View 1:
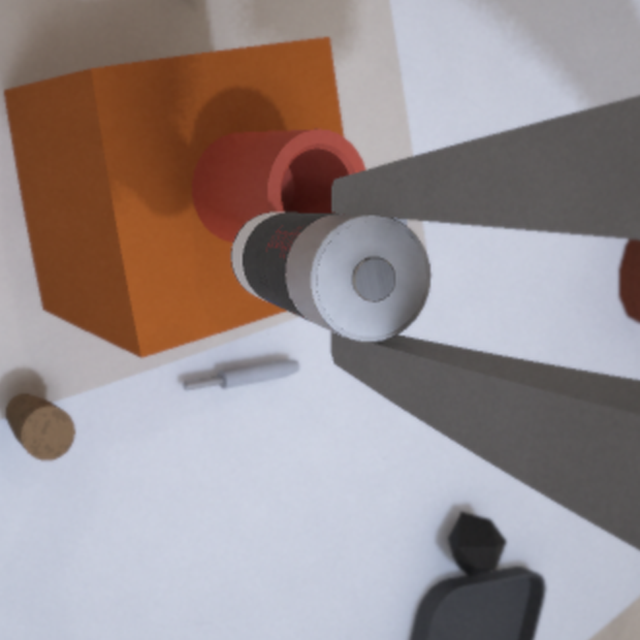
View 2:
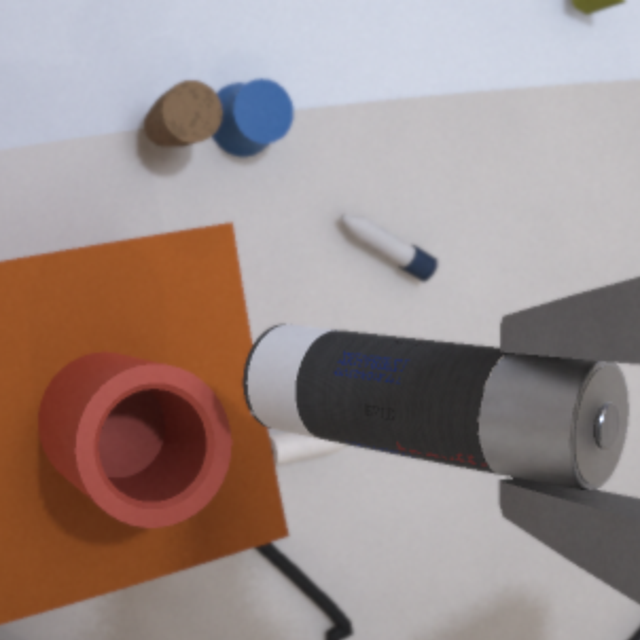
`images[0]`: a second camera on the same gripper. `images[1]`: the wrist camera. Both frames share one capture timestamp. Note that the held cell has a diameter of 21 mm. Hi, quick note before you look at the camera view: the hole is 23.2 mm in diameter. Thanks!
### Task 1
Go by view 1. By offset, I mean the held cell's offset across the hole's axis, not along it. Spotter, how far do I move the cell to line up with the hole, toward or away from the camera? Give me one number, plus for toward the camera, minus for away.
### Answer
-20 mm

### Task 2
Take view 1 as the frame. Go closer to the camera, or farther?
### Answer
Farther.

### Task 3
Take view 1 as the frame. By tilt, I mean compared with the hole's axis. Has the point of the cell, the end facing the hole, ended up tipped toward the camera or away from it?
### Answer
Away from it

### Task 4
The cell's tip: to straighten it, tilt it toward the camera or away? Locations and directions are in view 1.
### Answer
Toward, by 20°.
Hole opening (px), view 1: (320, 192)
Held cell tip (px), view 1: (273, 256)
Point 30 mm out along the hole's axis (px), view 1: (395, 196)
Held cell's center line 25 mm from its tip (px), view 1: (300, 262)
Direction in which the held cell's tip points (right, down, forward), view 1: [-0.27, 0.06, 0.96]
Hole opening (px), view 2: (155, 446)
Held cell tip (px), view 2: (280, 376)
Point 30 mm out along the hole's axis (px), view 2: (208, 472)
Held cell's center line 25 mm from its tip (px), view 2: (377, 392)
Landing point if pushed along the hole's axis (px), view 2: (256, 371)
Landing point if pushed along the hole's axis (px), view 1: (247, 251)

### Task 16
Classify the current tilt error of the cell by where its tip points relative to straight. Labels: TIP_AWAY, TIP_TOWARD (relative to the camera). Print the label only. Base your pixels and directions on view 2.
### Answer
TIP_TOWARD

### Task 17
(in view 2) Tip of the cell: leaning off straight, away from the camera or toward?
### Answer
Toward
